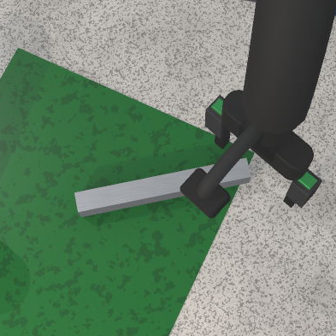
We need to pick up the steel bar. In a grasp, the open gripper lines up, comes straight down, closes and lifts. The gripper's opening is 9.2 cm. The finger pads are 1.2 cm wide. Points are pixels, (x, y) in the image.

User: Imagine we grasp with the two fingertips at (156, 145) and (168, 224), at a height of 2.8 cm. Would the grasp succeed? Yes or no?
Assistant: No
